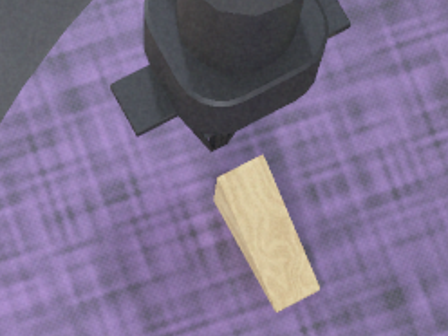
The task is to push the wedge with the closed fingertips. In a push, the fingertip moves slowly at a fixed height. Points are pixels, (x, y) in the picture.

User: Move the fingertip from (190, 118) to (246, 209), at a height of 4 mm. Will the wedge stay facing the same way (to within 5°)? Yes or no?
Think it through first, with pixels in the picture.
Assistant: In the picture, it goes mostly down.
The center of mass is at (259, 222). Projected to the push's height, it's at (258, 226).
The push's line passes through the center of mass.
Pushing down, through the center of mass, slides it with almost no turn.
Answer: Yes
